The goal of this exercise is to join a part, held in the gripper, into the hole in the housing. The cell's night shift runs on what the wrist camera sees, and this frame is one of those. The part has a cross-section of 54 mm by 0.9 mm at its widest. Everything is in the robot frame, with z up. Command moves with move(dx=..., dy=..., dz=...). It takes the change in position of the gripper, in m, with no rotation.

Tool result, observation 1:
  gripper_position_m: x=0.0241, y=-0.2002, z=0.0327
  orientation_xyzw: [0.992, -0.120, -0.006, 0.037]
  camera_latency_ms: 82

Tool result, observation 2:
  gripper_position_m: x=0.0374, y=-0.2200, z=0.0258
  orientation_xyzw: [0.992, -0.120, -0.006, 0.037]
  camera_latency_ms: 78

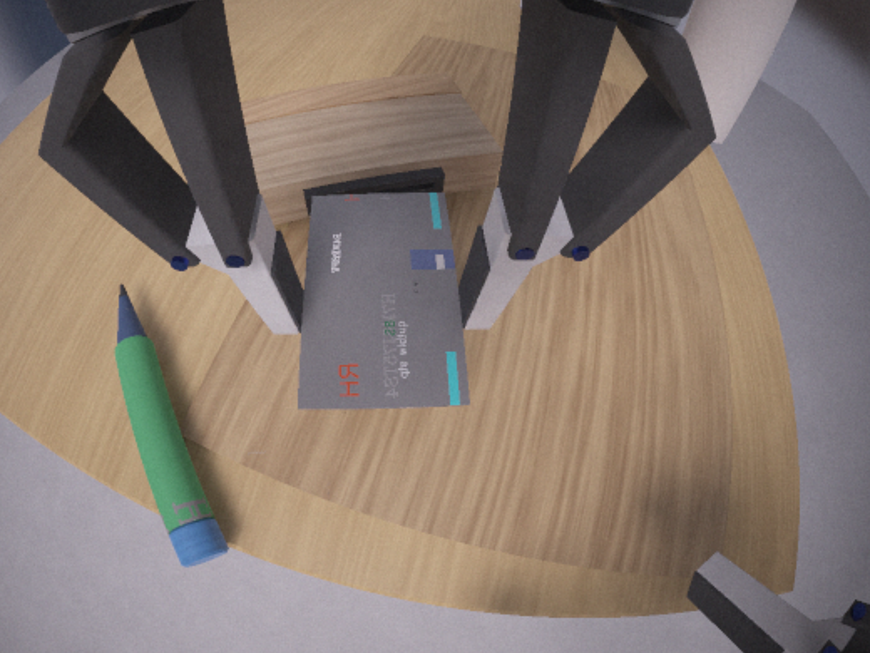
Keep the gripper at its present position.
move(dx=0.0000, dy=0.0000, dz=0.0000)
